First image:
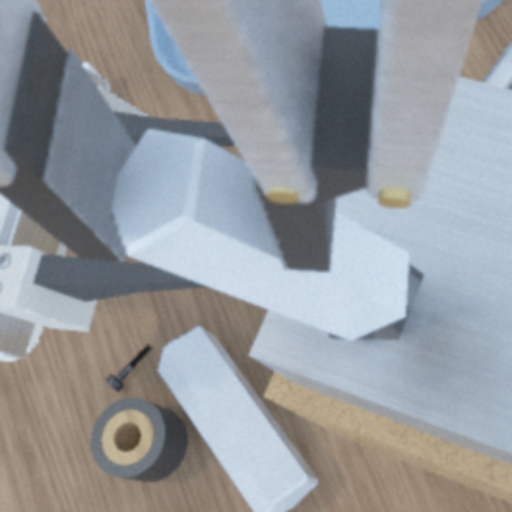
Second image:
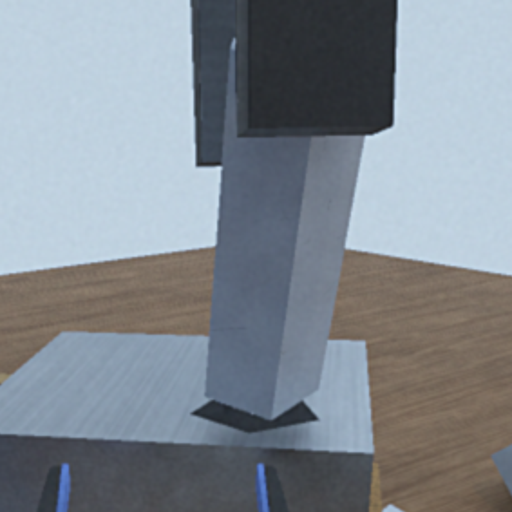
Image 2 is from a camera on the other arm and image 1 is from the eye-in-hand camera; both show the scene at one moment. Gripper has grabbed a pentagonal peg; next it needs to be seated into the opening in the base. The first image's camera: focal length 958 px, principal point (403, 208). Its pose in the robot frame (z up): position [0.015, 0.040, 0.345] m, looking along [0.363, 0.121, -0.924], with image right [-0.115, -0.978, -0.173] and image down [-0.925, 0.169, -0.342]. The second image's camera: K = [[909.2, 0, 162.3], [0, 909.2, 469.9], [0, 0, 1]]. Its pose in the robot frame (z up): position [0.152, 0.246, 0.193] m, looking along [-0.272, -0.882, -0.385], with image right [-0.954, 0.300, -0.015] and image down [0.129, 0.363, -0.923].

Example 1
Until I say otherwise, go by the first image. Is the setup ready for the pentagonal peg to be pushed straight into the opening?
Not yet. Tilt the pentagonal peg's top 21° right, pivoting on its lower end. Turn it 18° clockwise, as seen from its top. Move the pentagonal peg 0.0020 m left and 0.0009 m up in the image. Then slide it straight in.
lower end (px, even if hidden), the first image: (371, 289)
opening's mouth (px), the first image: (367, 291)
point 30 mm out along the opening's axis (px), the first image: (337, 253)
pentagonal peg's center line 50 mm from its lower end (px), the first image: (227, 221)
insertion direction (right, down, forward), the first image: [0.17, 0.34, 0.92]
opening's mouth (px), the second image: (255, 410)
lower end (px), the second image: (257, 385)
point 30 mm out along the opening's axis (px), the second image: (259, 265)
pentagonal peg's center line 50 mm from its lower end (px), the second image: (286, 155)
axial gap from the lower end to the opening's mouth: 0.0048 m
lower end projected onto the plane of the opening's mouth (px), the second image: (257, 407)
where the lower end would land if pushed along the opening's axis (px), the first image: (375, 294)
